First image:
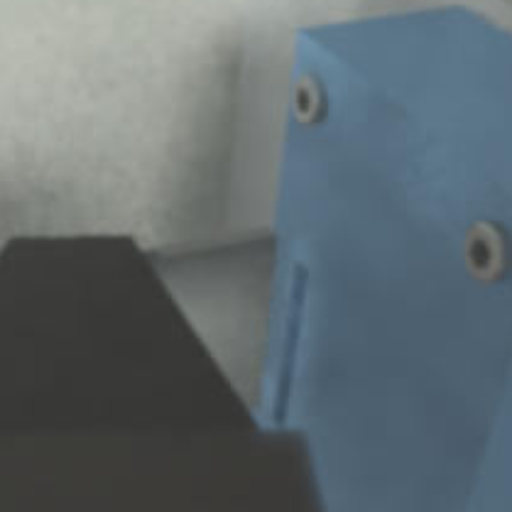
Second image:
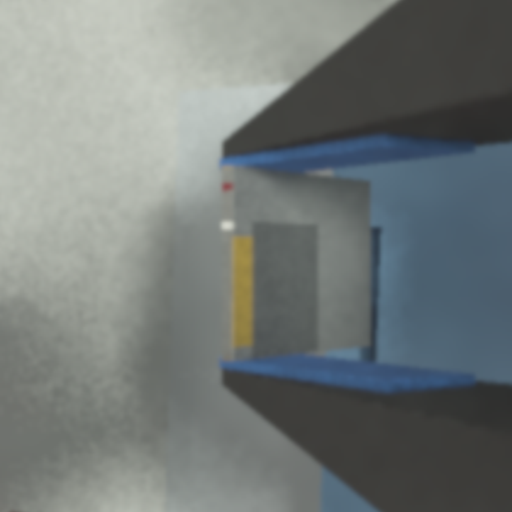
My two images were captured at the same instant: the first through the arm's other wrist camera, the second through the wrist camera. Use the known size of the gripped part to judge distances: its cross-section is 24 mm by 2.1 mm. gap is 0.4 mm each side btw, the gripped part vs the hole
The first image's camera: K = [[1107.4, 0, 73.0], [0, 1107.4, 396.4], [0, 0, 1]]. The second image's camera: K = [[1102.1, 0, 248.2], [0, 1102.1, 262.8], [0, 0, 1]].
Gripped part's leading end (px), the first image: (265, 321)
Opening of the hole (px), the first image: (289, 350)
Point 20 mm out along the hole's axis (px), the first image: (138, 384)
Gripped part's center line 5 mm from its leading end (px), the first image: (226, 330)
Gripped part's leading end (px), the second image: (364, 263)
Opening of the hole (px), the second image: (369, 309)
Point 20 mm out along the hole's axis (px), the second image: (292, 313)
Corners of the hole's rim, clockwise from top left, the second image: (364, 226), (381, 226), (374, 392), (358, 390)
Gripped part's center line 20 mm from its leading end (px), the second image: (284, 263)
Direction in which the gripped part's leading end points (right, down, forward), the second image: [0.61, 0.00, 0.79]
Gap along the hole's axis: 5.1 mm
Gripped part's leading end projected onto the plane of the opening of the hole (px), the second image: (383, 263)
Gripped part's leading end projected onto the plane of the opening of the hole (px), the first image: (304, 312)
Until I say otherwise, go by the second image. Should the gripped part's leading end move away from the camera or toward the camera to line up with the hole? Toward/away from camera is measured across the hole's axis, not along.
Away
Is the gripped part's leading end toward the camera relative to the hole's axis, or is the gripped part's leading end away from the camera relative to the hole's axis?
Toward
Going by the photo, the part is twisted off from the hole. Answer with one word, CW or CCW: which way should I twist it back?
CW
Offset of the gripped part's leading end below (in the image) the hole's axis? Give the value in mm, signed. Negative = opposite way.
-6.8
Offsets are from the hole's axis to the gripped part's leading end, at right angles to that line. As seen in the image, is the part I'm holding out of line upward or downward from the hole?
upward
